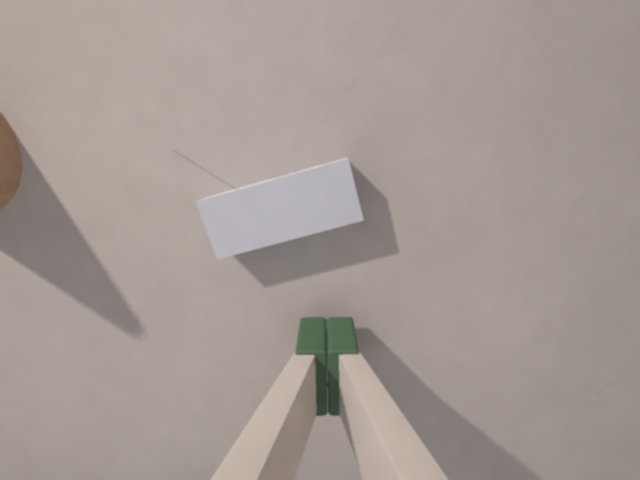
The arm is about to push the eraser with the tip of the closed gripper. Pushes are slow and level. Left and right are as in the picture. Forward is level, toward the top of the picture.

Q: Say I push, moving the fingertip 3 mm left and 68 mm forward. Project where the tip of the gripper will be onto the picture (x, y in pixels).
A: (320, 180)

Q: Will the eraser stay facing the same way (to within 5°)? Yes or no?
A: No
